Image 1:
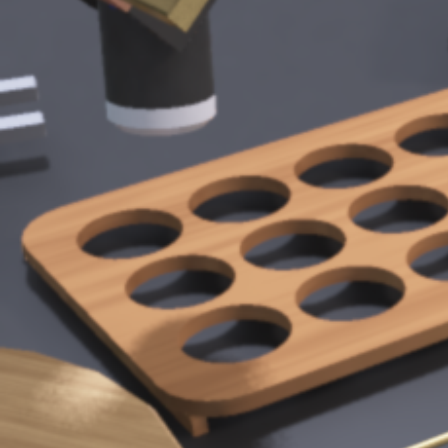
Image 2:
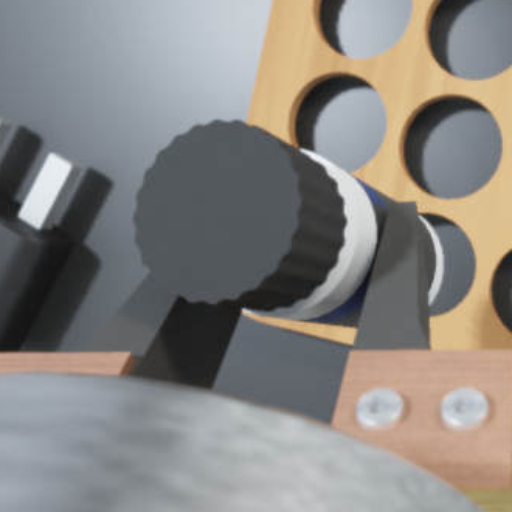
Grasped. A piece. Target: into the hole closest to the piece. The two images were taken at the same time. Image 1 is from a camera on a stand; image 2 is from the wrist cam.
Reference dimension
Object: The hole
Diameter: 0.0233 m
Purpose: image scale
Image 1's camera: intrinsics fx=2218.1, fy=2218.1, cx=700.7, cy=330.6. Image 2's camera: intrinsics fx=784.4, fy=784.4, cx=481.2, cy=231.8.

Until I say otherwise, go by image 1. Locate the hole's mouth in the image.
(180, 281)
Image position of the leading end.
(162, 123)
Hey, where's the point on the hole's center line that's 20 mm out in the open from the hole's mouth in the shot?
(166, 198)
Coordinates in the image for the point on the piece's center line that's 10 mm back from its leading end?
(158, 75)
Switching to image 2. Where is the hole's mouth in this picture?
(424, 265)
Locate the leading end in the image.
(386, 268)
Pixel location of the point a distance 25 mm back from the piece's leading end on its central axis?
(323, 246)
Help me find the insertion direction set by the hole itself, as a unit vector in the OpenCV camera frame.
[0.16, 0.02, 0.99]
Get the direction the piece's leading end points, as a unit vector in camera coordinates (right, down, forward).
[0.24, 0.17, 0.96]
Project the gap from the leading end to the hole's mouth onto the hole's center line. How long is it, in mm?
38.1 mm
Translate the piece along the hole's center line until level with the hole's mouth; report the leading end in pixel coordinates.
(435, 263)
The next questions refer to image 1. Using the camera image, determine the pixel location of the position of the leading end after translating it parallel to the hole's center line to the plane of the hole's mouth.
(188, 284)
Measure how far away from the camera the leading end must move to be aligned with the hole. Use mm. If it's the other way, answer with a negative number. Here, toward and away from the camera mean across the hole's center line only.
1.9
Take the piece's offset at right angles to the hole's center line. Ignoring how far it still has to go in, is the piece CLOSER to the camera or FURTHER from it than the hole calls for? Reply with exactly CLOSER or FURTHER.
CLOSER
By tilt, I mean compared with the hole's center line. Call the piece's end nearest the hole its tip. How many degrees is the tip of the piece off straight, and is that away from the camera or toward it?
9°, toward the camera
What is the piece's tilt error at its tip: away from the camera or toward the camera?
The tip is off by 9° toward the camera.
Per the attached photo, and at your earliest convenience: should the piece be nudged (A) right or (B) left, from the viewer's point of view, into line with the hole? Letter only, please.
B
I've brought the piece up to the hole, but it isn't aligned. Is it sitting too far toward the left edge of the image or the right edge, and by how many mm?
The right edge, 1.6 mm
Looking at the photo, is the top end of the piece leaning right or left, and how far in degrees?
Right, 5°
